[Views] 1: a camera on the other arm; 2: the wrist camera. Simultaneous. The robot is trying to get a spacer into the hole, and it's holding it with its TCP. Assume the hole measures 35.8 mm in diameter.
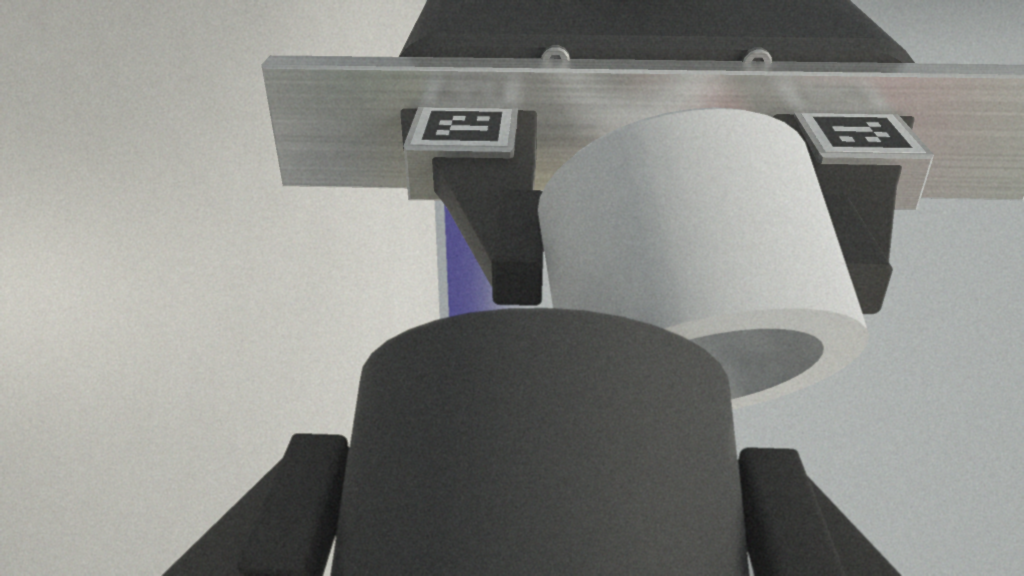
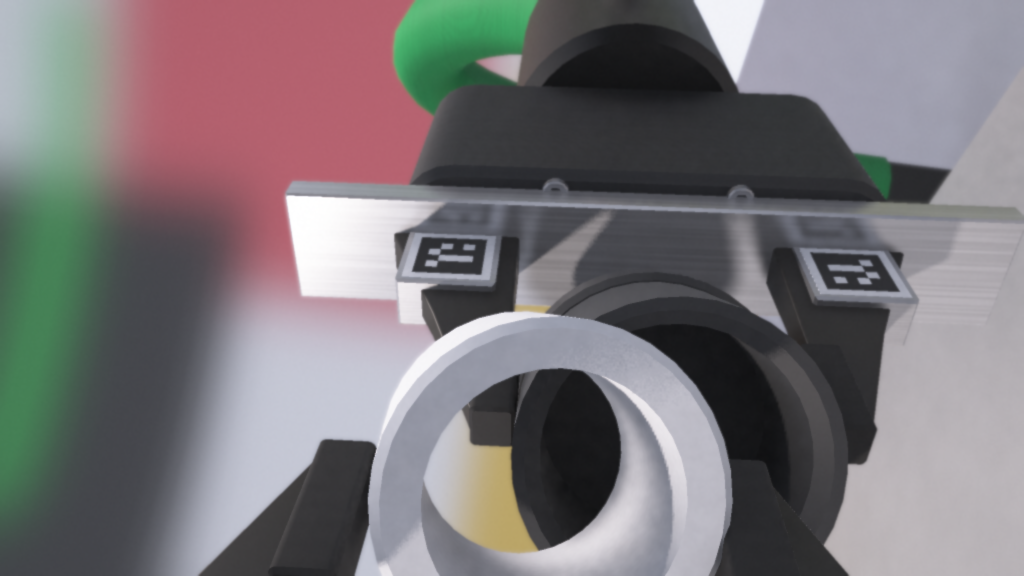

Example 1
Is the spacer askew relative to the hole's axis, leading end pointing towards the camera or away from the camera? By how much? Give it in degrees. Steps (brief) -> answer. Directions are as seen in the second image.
Leading end at (522, 451)
20 mm back along its center line: (546, 488)
If it were straight, that would be at (515, 505)
The difference has a component of 9.3 px towards the camera
At about 9.67 px/mm, that's 9.3 / 9.67 = 1.0 mm
Its rear end leans asin(1.0 / 20) = 3° that way, so its leading end points away from the camera
So: away, 3°

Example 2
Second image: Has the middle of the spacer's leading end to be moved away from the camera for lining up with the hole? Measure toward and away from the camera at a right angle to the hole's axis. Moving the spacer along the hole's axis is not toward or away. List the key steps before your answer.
The second image: leading end at (522, 451), hole at (677, 463)
The first image: leading end at (713, 372), hole at (542, 398)
Let g be the gap along the axis, d the offset away from the second image's camera, and s the offset to the right in the second image
s ≈ -19.0 mm
In the second image it looks -9.9 mm out along the axis: 0.31 g + 0.91 d + 0.26 s = -9.9
In the first image it looks 3.6 mm out along the axis: 0.92 g - 0.39 d + 0.1 s = 3.6
Solving: g = 3.2 mm, d = -6.5 mm
So: yes

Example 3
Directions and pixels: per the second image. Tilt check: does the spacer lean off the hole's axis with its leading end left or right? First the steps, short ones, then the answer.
Leading end at (522, 451)
20 mm back along its center line: (546, 488)
If it were straight, that would be at (515, 505)
The difference has a component of 33.8 px right
At about 9.81 px/mm, that's 33.8 / 9.81 = 3.4 mm
Its rear end leans asin(3.4 / 20) = 10° that way, so its leading end points left
So: left

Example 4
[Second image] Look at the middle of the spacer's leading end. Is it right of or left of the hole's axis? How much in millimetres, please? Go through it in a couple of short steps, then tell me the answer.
Leading end at (522, 451), hole at (677, 463)
Gap along the axis ≈ 3.3 mm
Pushed straight in, it lands at (523, 444)
Its miss has a component of 147.1 px left
Scale that way ≈ 7.74 px/mm
Offset = 147.1 / 7.74 = 19.0 mm
So: left, 19.0 mm
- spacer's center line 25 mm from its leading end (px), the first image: (670, 195)
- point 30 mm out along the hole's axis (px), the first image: (547, 197)
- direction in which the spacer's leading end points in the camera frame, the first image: [0.12, 0.89, -0.44]
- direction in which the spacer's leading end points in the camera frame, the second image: [-0.11, 0.01, 0.99]
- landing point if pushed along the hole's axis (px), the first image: (715, 398)

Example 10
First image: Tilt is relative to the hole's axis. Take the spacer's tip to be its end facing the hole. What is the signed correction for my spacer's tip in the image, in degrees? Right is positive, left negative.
-8°
